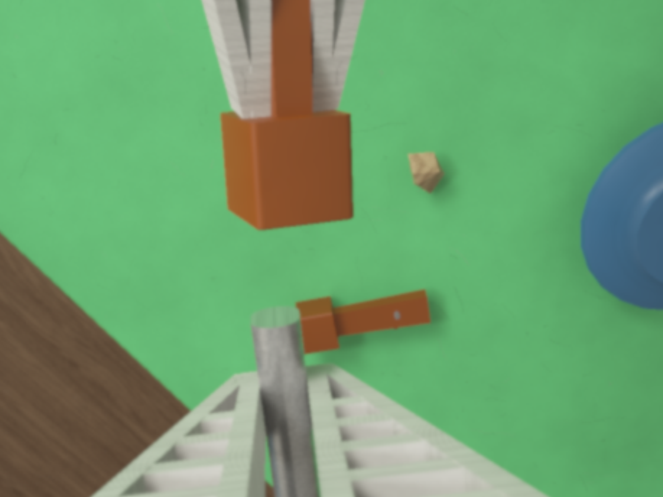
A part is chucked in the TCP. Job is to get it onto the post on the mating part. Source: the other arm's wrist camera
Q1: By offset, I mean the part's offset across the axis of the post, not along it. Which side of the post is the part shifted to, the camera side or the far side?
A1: The far side, 18 mm.
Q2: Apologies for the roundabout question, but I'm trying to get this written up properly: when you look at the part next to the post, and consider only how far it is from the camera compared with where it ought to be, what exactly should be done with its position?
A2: Move it closer to the camera
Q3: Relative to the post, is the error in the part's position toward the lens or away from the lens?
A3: Away from the lens
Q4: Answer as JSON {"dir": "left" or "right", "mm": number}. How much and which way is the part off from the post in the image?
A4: {"dir": "right", "mm": 4}
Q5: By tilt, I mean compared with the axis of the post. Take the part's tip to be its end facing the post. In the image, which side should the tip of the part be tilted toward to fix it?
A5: Right
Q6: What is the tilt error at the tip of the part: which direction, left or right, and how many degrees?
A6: Left, 4°
